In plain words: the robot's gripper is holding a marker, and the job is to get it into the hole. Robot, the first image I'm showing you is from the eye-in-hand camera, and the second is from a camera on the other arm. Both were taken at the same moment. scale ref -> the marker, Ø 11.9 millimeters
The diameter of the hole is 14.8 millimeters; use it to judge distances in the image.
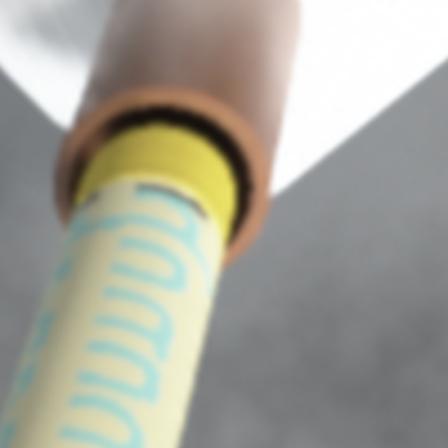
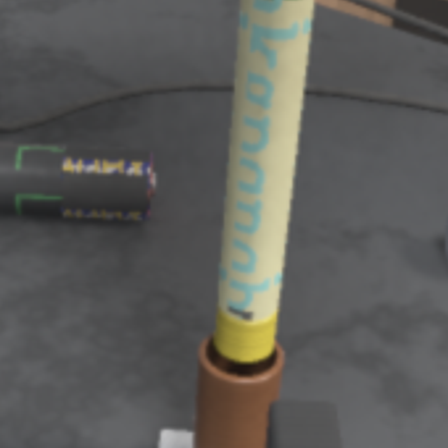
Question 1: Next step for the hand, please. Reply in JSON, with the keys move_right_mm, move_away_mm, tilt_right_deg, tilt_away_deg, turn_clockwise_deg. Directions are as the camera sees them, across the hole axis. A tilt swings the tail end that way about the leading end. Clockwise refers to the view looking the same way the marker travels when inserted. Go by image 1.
{"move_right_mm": 0.0, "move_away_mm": 0.4, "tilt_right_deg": 0, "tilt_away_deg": 0, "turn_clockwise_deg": 0}
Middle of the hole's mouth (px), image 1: (160, 189)
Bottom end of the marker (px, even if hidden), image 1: (158, 192)
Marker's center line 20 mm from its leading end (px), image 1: (128, 294)
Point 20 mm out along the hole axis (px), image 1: (131, 290)
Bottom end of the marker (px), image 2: (243, 345)
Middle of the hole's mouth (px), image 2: (241, 352)
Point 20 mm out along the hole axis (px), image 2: (249, 275)
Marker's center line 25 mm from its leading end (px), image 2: (253, 246)
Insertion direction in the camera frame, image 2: [-0.04, 0.79, 0.62]
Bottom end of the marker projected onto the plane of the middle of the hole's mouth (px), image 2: (243, 352)
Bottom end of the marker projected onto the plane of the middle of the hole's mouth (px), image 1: (160, 184)
